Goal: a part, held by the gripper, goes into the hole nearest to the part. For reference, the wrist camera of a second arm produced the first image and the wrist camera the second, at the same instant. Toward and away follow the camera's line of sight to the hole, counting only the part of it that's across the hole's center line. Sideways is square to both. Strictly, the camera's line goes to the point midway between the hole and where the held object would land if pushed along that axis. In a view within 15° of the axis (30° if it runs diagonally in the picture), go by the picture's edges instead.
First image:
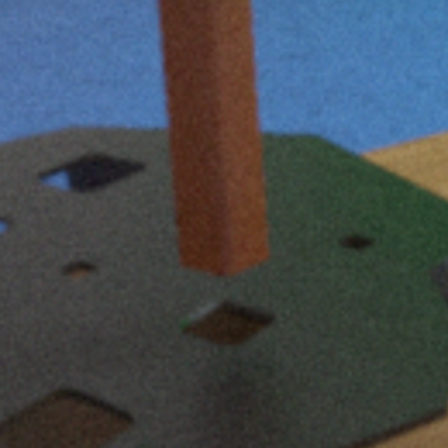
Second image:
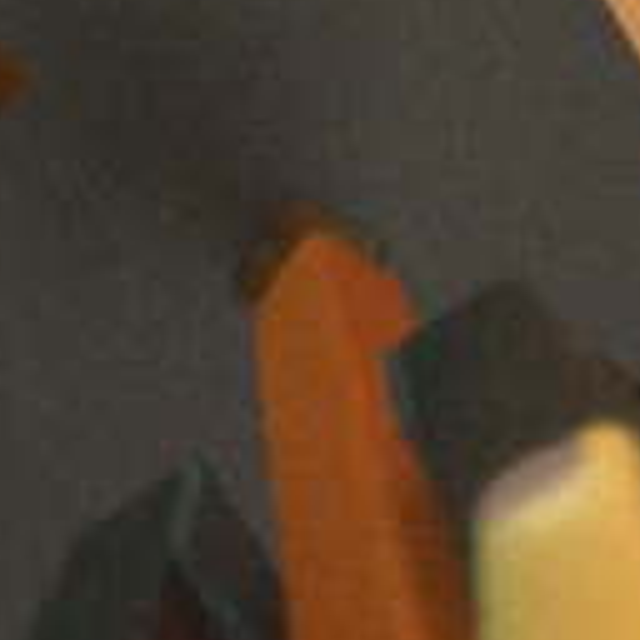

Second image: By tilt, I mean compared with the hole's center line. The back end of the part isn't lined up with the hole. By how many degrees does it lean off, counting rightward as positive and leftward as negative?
-5.4°
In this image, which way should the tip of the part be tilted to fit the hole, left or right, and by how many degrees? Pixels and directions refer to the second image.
Left, 5.4 degrees
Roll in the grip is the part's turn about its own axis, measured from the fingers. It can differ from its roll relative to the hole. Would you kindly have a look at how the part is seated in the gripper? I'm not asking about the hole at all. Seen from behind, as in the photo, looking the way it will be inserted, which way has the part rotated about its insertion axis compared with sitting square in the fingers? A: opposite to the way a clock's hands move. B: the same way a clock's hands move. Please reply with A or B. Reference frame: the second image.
A
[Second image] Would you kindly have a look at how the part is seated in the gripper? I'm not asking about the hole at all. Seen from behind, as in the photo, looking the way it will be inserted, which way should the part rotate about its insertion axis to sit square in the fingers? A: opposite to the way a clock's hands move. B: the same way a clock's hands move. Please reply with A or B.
B
